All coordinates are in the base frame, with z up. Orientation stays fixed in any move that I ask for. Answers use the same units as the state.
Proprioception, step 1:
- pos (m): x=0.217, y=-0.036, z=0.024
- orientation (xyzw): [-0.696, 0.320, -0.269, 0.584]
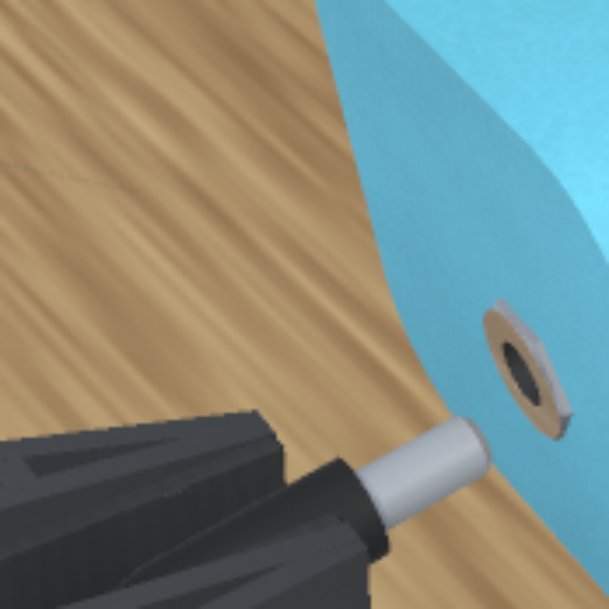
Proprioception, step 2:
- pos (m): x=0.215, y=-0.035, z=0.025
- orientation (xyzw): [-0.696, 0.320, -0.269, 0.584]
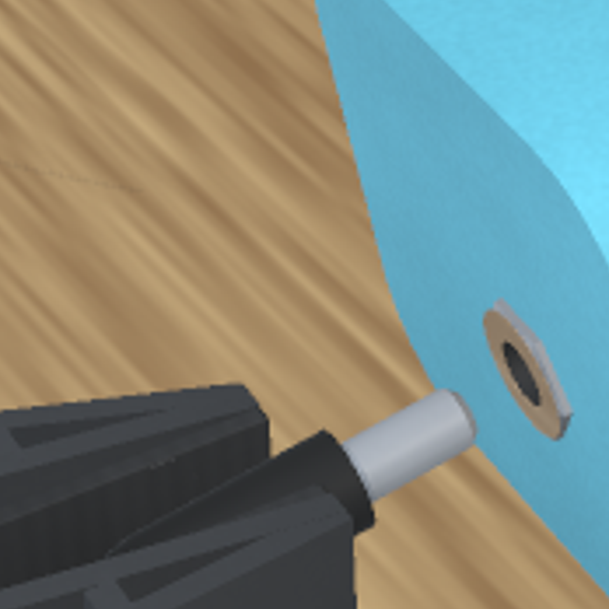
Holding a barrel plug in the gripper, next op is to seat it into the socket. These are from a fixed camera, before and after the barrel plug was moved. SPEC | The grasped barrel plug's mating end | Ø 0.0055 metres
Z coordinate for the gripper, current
0.025 m

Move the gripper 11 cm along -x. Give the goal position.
x=0.105, y=-0.035, z=0.025

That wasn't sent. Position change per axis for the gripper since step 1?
x=-0.002, y=0.001, z=0.001
